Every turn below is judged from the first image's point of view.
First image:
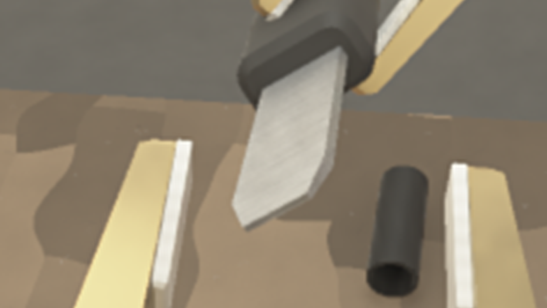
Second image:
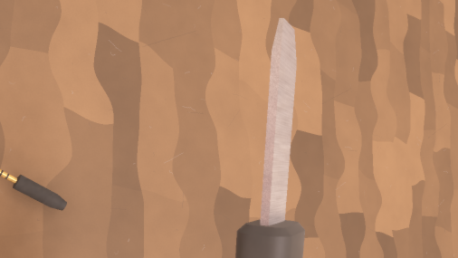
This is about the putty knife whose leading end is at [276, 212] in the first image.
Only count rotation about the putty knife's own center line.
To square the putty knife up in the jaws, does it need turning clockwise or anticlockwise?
Anticlockwise
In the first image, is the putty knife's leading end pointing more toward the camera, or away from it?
Toward
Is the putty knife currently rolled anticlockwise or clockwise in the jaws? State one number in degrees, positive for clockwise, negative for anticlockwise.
17
